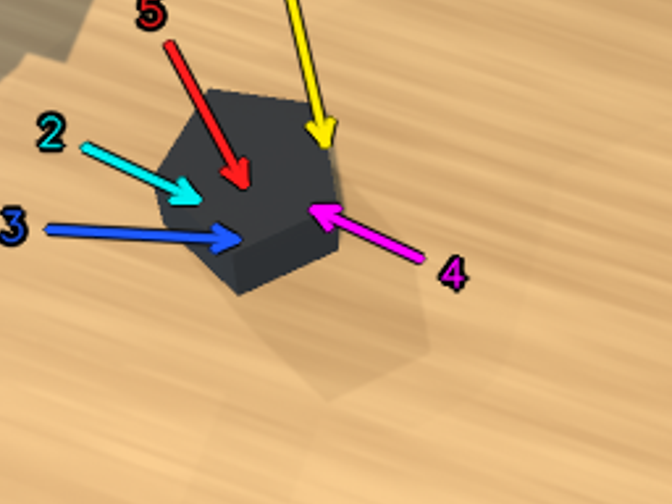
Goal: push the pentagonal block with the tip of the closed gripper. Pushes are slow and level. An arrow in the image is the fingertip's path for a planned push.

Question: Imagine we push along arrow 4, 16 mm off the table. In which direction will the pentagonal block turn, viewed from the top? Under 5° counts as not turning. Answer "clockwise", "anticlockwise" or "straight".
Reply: straight

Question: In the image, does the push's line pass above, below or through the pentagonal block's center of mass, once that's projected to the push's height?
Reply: Through it

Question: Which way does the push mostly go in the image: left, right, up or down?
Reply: left

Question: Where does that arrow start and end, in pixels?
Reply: From (420, 258) to (314, 209)
